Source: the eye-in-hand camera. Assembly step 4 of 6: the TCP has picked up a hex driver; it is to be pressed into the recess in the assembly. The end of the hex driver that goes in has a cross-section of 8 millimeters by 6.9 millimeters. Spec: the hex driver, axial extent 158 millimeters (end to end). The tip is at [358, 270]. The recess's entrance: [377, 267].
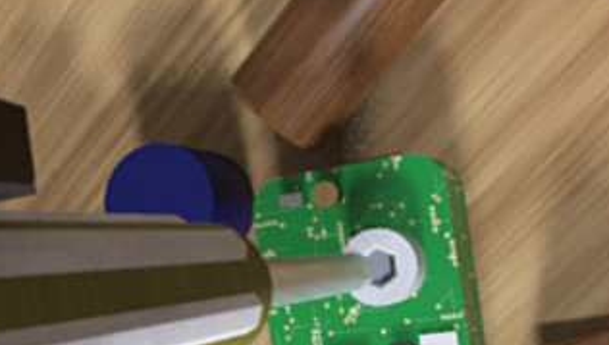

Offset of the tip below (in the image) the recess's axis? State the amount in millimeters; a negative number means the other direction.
0
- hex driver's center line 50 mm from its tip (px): [282, 281]
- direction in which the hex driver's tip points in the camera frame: [0.45, -0.05, 0.89]
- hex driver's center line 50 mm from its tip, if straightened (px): [282, 281]
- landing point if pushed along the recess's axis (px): [377, 268]
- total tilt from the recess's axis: 0.0°
